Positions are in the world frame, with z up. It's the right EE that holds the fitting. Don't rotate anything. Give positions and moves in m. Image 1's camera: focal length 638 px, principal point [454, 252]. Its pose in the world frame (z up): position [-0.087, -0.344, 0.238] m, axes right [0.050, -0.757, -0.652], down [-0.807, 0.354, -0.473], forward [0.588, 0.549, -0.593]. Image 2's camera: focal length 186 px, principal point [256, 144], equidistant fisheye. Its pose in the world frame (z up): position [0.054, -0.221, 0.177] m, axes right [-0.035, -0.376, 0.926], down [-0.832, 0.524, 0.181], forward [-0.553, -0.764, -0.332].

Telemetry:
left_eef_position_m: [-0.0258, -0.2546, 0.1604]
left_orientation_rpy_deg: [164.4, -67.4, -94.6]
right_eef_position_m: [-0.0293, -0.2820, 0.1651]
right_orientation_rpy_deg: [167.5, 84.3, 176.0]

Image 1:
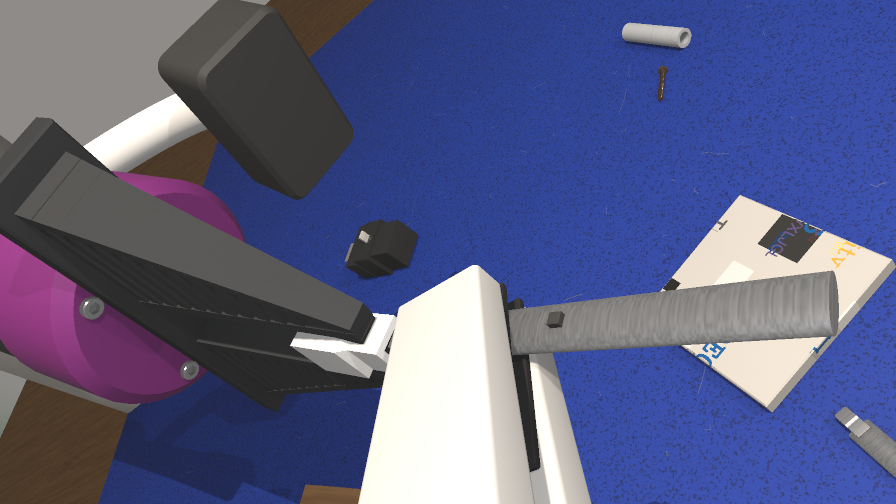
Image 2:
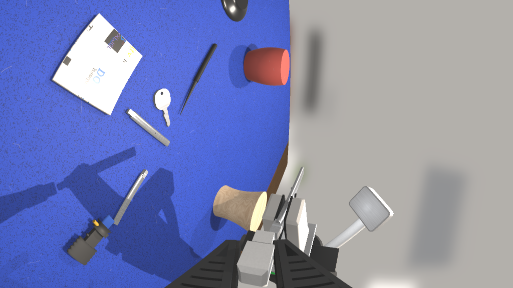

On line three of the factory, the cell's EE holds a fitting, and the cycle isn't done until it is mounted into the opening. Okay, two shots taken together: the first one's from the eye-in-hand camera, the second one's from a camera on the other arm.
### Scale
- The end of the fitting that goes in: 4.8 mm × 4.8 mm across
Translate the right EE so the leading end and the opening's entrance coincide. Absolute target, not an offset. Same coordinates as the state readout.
[-0.0276, -0.2785, 0.1621]

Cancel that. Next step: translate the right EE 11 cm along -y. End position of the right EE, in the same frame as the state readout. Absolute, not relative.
[-0.0293, -0.3920, 0.1651]
